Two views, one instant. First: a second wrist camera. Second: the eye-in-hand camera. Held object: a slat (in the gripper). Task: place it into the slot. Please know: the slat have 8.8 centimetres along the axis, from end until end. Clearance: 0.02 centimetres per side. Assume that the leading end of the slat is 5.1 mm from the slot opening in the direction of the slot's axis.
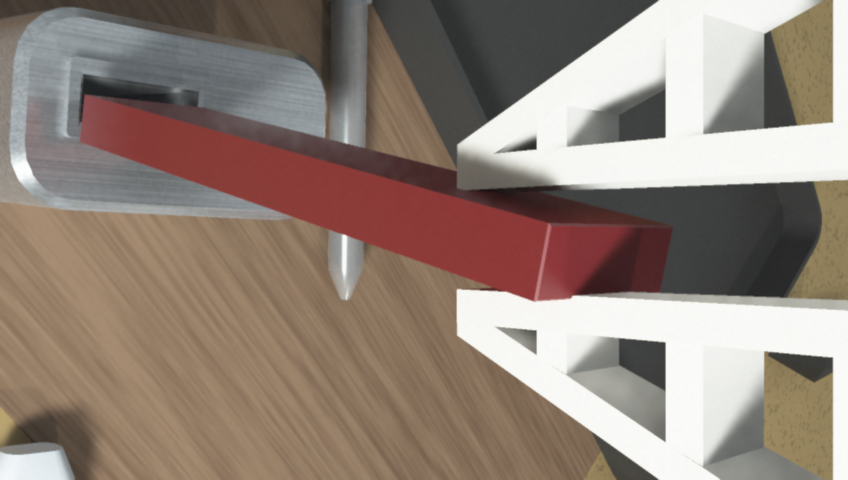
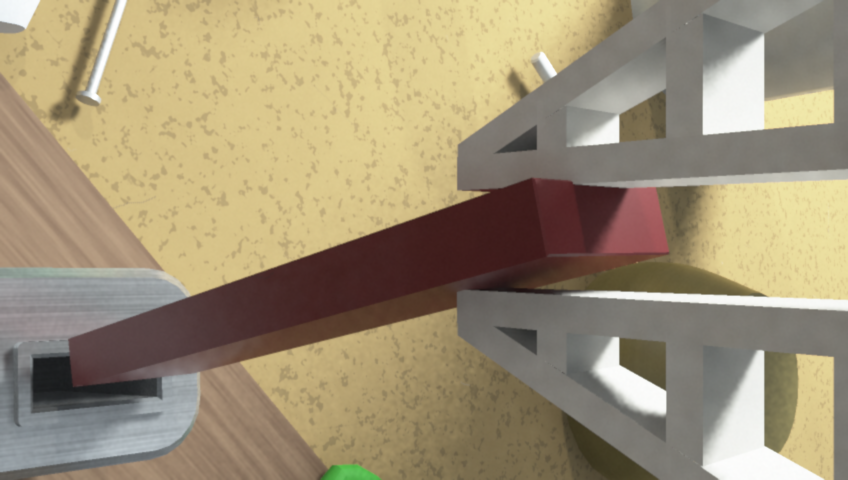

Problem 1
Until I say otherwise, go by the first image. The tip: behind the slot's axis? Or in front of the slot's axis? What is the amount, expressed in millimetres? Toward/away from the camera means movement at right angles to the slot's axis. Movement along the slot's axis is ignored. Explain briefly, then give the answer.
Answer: The first image: tip at (143,123), slot at (144,106)
The second image: tip at (132,357), slot at (99,378)
Let g be the gap along the axis, d the offset away from the first image's camera, and s the offset downward in the first image
s ≈ 2.7 mm
In the first image it looks -0.3 mm out along the axis: 0.49 g + 0.87 d - 0.01 s = -0.3
In the second image it looks 4.5 mm out along the axis: 0.46 g - 0.86 d - 0.21 s = 4.5
Solving: g = 5.1 mm, d = -3.2 mm
So: 3.2 mm in front
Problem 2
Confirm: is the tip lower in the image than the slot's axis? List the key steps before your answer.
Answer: Tip at (143,123), slot at (144,106)
Gap along the axis ≈ 5.1 mm
Pushed straight in, it lands at (127,123)
Its miss has a component of 17.4 px toward the bottom of the picture
Scale that way ≈ 6.38 px/mm
Offset = 17.4 / 6.38 = 2.7 mm
So: yes
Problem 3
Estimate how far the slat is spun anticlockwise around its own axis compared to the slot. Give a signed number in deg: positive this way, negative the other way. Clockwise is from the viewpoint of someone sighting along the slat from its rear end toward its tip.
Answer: 1
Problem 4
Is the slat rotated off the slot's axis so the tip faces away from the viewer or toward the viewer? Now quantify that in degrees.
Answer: 1° away
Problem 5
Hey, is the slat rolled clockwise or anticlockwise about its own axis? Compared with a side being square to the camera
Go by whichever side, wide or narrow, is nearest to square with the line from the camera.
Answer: anticlockwise
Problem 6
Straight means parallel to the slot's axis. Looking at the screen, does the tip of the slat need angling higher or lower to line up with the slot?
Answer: Lower
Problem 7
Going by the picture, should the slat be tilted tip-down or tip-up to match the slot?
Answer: tip-down
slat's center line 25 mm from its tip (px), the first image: (234,150)
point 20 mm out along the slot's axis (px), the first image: (214,104)
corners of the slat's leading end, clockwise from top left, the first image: (84,94), (202,107), (197,150), (79,141)
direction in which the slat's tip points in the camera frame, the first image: [-0.69, -0.23, 0.69]
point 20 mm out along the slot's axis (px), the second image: (168,381)
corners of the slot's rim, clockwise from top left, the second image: (34,358), (158,350), (159,396), (34,409)
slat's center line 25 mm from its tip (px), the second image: (225,330)
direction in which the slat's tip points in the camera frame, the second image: [-0.70, 0.23, 0.68]
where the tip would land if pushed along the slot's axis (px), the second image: (115,357)
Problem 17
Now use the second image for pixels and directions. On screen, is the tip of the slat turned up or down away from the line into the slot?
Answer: down
